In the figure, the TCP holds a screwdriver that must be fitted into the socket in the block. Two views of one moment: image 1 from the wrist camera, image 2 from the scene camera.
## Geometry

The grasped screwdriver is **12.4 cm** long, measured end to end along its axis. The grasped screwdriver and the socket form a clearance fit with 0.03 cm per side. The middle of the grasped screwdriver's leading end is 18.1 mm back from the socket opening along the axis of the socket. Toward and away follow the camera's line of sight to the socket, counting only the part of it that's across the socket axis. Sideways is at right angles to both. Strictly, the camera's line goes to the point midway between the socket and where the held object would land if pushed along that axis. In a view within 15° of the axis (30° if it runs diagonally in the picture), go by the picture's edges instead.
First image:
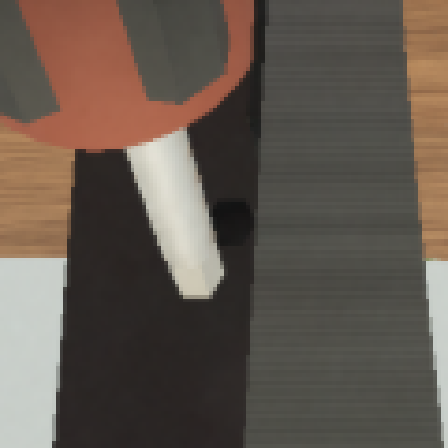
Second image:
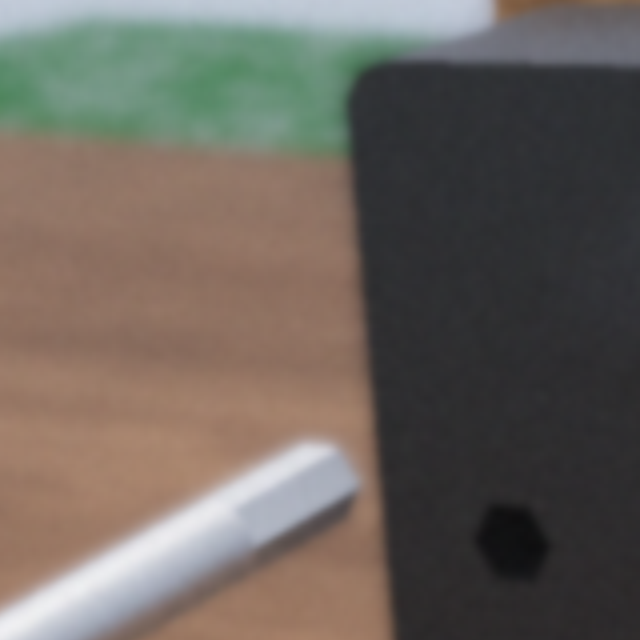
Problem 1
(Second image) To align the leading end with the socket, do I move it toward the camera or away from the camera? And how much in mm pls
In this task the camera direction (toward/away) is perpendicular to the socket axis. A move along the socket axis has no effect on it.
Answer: 4 mm away

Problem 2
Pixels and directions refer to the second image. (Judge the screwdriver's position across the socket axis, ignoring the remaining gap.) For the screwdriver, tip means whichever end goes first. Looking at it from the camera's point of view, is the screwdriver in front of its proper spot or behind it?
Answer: front

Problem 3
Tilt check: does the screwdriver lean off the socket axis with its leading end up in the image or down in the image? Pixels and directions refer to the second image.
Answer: up

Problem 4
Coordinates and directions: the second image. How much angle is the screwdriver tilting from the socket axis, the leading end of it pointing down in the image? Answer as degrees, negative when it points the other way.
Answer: -3.4

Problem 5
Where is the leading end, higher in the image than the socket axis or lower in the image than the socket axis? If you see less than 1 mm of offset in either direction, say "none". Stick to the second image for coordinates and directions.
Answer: higher

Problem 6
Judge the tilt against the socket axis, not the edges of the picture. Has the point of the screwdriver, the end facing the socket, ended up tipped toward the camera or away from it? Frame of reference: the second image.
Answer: Toward the camera

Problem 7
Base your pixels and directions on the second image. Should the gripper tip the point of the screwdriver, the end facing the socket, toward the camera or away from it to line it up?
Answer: Away from it
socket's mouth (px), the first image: [230, 222]
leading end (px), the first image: [198, 274]
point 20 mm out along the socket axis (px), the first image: [200, 175]
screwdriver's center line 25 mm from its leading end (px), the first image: [170, 185]
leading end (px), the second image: [329, 479]
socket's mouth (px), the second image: [512, 543]
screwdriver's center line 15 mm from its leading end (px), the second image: [160, 577]
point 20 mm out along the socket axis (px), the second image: [323, 639]
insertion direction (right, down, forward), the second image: [0.45, -0.28, 0.85]
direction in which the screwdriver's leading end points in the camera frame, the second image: [0.49, -0.36, 0.79]
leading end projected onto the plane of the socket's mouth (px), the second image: [501, 401]
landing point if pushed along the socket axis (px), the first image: [226, 310]
